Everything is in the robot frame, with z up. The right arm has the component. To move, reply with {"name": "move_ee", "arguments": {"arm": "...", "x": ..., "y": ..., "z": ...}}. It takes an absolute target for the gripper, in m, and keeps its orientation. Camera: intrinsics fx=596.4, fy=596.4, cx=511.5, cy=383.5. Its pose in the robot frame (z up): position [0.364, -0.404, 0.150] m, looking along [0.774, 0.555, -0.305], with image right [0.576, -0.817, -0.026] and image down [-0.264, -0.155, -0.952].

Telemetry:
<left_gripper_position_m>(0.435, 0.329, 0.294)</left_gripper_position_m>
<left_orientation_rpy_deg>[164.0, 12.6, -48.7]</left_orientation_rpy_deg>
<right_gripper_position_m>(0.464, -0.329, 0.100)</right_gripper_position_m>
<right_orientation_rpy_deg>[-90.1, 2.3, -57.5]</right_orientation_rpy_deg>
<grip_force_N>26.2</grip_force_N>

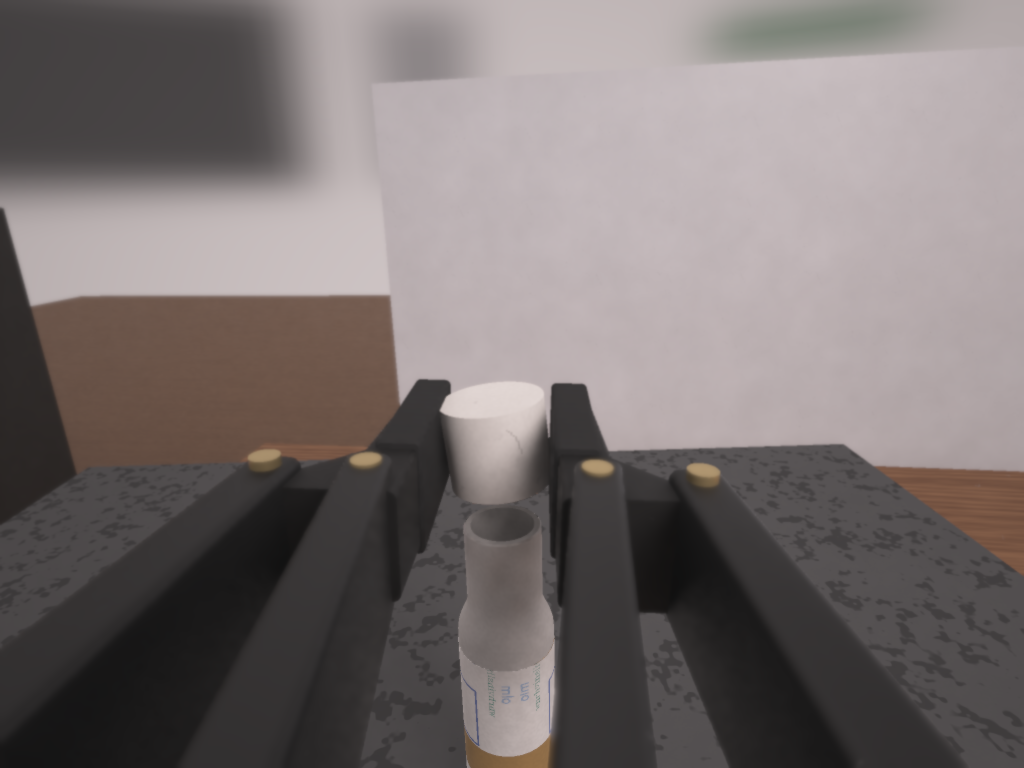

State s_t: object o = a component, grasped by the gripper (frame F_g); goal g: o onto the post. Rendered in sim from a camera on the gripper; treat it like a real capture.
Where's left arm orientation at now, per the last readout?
[164.0, 12.6, -48.7]
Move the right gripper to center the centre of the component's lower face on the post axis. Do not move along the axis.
{"name": "move_ee", "arguments": {"arm": "right", "x": 0.460, "y": -0.332, "z": 0.100}}
